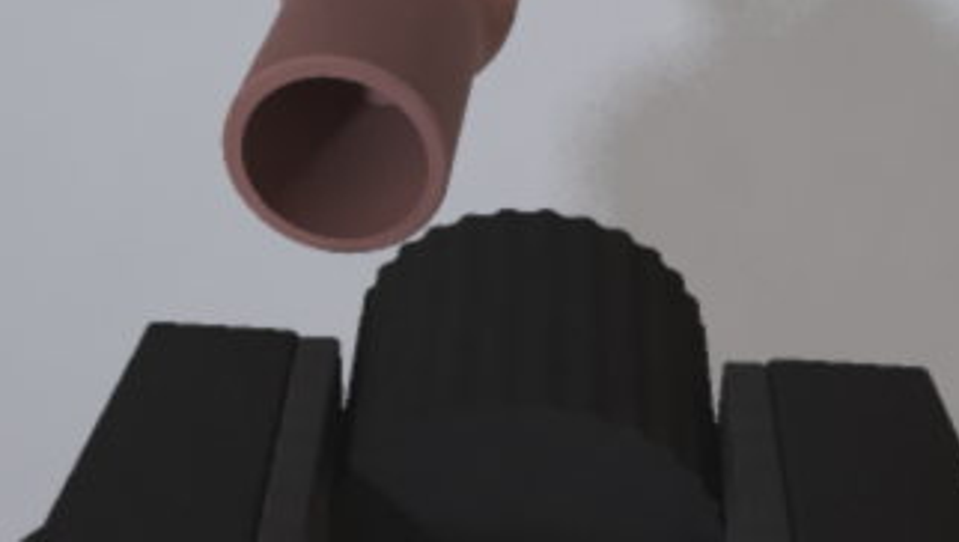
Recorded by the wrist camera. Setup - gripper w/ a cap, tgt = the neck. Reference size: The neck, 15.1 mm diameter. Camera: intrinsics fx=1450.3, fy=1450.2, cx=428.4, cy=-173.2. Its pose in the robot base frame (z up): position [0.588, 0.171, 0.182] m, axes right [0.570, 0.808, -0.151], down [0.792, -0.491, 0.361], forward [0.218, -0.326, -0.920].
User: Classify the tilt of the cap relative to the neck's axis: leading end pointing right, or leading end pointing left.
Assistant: left

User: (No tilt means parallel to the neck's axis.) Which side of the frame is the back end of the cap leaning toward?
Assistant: Right

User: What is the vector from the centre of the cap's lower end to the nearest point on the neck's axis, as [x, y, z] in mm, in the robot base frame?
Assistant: [-14.9, -5.8, 0.0]

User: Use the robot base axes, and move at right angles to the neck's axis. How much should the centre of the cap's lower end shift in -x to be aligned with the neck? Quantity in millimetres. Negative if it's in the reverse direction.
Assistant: 14.9

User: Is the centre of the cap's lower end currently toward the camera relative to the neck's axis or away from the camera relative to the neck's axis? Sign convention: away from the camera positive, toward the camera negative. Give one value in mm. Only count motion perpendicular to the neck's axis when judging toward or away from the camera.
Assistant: 6.2

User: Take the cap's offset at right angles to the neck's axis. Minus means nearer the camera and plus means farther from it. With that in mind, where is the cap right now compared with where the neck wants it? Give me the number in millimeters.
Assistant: +6.2 mm

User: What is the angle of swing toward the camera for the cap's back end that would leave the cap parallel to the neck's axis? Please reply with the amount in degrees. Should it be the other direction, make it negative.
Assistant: 6.0

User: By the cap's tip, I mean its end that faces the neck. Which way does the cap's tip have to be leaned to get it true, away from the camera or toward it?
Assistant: Away

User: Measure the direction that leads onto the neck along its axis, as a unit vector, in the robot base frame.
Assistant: [0.00, 0.00, -1.00]

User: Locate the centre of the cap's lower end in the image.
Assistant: (530, 338)

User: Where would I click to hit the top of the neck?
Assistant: (334, 159)

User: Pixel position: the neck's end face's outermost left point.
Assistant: (221, 131)

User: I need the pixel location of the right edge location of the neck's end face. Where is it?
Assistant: (447, 188)

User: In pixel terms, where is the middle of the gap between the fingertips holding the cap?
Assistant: (527, 416)

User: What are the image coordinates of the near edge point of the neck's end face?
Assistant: (353, 61)

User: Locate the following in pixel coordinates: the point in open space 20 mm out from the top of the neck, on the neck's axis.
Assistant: (252, 380)

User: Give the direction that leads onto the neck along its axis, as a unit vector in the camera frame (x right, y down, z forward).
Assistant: [0.15, -0.36, 0.92]

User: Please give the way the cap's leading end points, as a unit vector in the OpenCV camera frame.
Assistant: [0.09, -0.47, 0.88]

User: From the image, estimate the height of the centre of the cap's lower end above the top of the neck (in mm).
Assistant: 4.4

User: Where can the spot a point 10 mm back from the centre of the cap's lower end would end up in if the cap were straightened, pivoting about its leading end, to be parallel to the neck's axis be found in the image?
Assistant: (515, 460)

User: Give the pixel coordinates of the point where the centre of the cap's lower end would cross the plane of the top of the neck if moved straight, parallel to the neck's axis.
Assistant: (536, 292)
